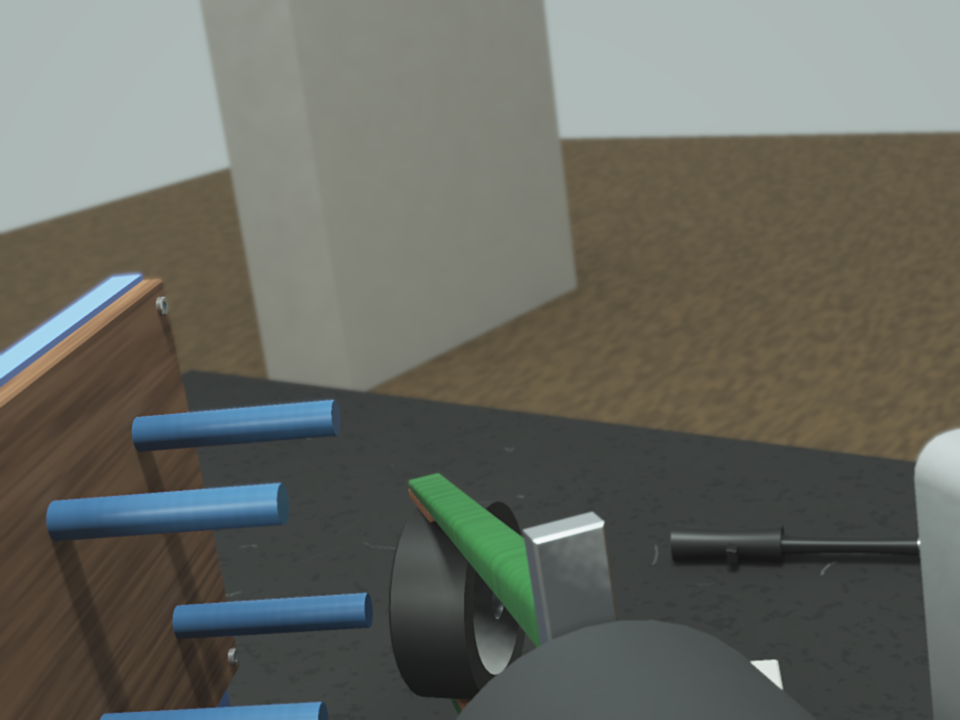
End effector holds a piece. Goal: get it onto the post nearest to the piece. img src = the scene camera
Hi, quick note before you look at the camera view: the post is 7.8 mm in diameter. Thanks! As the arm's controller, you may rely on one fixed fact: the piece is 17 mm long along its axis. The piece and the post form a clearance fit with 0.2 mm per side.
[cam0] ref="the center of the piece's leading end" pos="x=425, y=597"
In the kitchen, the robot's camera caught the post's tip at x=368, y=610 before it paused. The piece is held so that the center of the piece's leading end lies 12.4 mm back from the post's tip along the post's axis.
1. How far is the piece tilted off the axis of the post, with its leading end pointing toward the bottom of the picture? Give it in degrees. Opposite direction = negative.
-5

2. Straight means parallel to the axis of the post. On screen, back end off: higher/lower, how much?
Lower, 5°

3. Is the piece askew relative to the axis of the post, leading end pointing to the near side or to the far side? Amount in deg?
10° to the far side

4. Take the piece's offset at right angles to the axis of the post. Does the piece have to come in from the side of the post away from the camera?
Yes

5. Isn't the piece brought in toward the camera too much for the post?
No

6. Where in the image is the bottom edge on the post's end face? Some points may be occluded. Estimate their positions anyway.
x=369, y=627

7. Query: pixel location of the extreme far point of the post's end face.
x=372, y=610

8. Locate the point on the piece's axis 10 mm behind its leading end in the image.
x=466, y=599

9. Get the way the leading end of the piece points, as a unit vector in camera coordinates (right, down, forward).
[-0.94, 0.03, 0.34]

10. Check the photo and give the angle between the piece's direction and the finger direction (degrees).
55

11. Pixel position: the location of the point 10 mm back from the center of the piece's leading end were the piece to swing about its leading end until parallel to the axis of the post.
x=468, y=595

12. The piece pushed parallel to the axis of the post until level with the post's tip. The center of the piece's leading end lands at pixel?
x=372, y=601

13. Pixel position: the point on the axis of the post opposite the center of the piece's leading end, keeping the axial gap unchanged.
x=422, y=606

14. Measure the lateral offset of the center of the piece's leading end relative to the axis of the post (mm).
4.5
